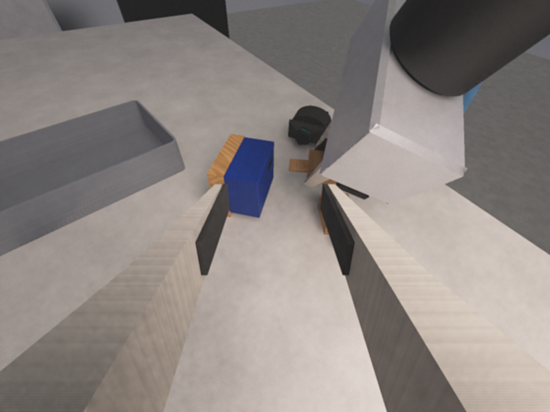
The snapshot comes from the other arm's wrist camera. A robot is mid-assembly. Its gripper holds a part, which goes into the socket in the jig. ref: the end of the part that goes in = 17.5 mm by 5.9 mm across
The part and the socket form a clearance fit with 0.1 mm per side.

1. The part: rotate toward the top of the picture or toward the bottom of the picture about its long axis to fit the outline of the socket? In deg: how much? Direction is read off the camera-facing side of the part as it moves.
Can't tell exactly from this view: probably between 6.0 degrees up and 23.0 degrees down. I'd look again from closer, or from another side.
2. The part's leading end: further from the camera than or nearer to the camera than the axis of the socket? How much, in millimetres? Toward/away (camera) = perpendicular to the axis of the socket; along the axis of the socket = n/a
Hard to tell from this view: somewhere between 16 mm nearer and 9 mm further. I'd look again from closer, or from another side.
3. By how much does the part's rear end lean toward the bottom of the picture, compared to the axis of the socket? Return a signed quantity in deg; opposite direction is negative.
-5.0
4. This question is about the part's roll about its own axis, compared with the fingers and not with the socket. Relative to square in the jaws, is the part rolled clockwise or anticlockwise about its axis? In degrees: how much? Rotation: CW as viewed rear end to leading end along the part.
Hard to tell from this view: somewhere between 22.0 degrees clockwise and 8.0 degrees anticlockwise. I'd look again from closer, or from another side.
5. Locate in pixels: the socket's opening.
(270, 163)
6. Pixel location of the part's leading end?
(289, 164)
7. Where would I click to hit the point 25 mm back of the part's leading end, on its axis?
(312, 166)
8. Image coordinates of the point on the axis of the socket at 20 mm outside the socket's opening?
(288, 166)
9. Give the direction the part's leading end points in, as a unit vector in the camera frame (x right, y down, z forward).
[-0.99, -0.09, 0.07]
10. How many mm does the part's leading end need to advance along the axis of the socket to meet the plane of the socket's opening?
20 mm
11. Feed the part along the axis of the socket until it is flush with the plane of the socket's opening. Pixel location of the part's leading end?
(271, 161)
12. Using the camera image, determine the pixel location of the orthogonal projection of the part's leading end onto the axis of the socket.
(288, 166)
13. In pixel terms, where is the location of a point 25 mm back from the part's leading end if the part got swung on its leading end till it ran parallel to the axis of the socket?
(312, 168)
